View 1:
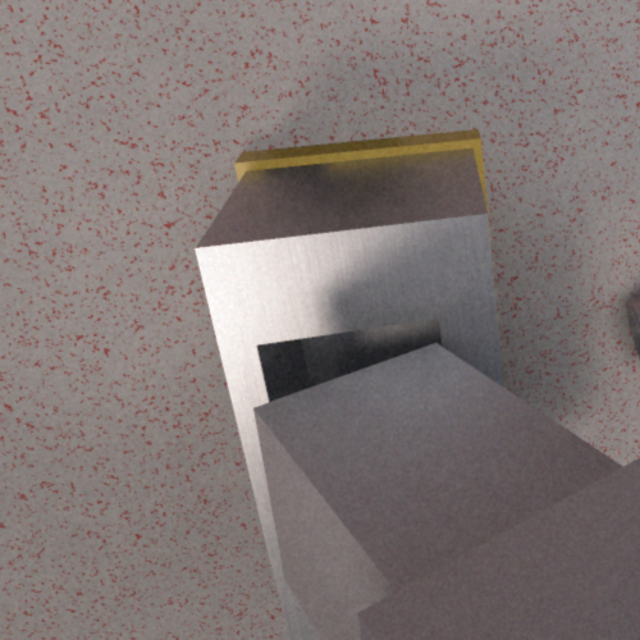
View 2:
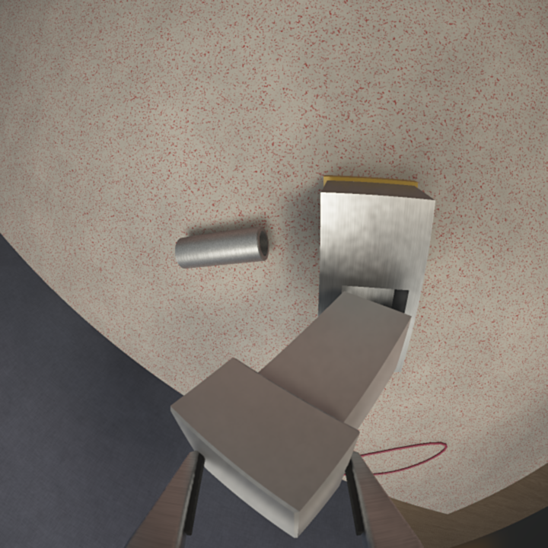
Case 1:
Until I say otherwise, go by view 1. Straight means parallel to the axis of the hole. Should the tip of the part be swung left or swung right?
It should be swung right.

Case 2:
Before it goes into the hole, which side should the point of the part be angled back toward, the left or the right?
It should be angled back toward the right.

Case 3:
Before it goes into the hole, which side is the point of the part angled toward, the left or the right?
It's angled toward the left.

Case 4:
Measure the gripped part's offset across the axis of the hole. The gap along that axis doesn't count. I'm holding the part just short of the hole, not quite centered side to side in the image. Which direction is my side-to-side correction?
Leftward.

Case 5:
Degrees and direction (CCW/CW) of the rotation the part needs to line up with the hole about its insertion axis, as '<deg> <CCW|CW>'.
2 CCW

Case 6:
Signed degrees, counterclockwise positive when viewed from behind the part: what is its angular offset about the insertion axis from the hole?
-2

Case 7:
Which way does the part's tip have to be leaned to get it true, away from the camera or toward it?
Toward

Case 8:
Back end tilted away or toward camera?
toward

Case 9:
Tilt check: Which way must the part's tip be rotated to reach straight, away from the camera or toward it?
The tip must be rotated 12° toward the camera.

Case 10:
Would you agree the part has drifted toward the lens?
No

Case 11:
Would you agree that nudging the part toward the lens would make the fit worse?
No
